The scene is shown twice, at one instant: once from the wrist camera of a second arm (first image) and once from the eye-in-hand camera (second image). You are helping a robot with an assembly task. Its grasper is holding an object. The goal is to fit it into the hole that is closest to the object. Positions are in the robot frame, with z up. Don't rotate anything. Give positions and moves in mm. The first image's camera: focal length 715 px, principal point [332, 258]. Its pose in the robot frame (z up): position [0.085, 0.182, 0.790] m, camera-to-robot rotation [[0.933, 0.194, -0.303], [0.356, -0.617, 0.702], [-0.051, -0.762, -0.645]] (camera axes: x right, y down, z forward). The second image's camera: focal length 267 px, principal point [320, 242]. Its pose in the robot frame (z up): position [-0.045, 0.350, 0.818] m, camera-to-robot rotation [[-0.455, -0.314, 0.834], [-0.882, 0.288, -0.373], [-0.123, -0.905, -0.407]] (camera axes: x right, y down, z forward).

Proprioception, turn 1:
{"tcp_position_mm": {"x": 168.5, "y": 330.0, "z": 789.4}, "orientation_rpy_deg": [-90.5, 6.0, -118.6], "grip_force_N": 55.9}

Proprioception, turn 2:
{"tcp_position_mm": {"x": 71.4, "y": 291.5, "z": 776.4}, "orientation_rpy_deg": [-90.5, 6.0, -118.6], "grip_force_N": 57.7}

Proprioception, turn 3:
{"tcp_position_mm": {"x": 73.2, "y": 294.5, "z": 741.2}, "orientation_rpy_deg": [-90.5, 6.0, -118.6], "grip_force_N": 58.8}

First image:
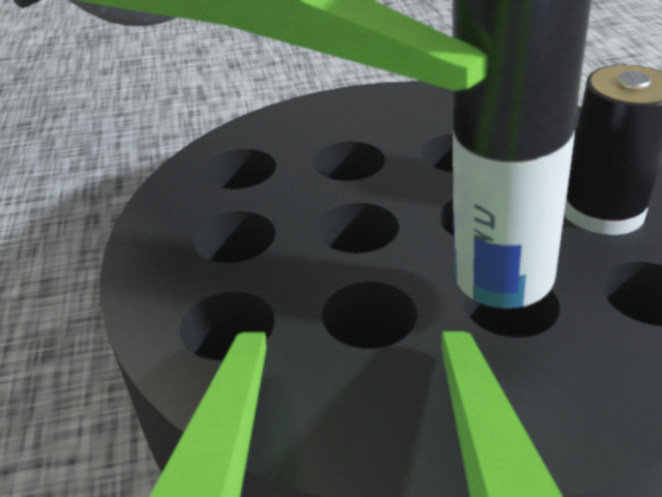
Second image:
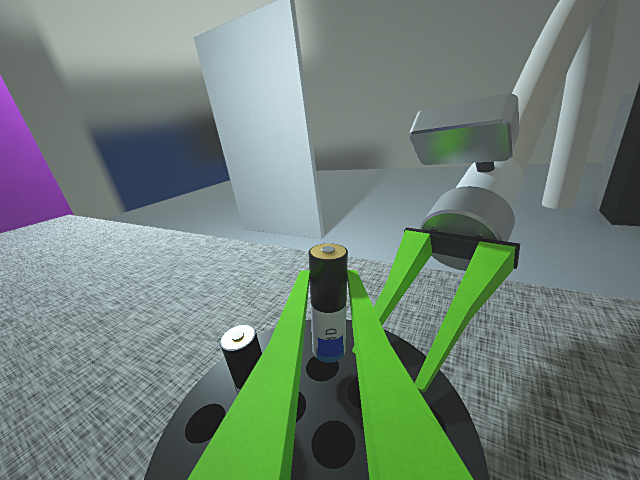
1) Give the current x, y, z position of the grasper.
{"x": 73.2, "y": 294.5, "z": 741.2}
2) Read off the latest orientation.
[-90.5, 6.0, -118.6]
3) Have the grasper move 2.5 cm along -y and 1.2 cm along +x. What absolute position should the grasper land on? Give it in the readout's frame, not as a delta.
{"x": 85.2, "y": 269.5, "z": 741.2}
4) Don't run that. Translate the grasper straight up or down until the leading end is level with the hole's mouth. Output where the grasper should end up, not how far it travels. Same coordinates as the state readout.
{"x": 73.2, "y": 294.5, "z": 727.7}
